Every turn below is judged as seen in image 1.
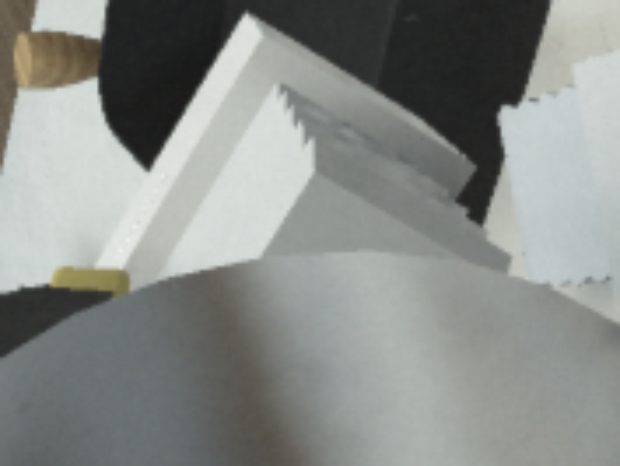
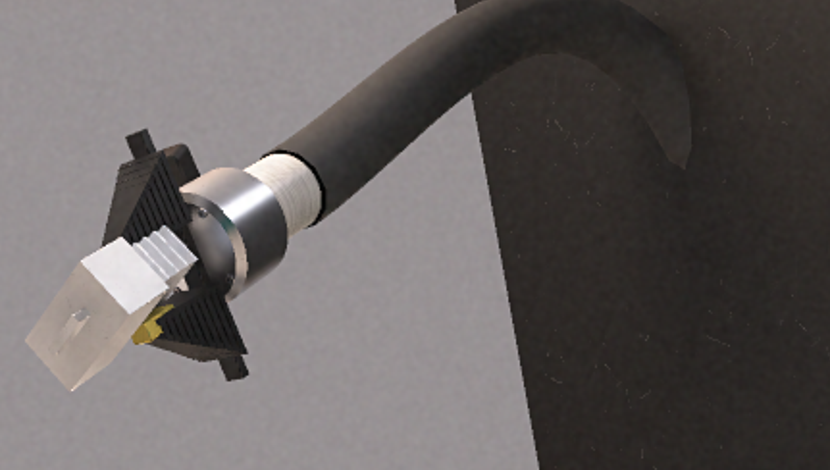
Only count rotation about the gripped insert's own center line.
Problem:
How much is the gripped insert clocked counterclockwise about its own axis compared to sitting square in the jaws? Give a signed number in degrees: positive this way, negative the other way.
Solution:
-28
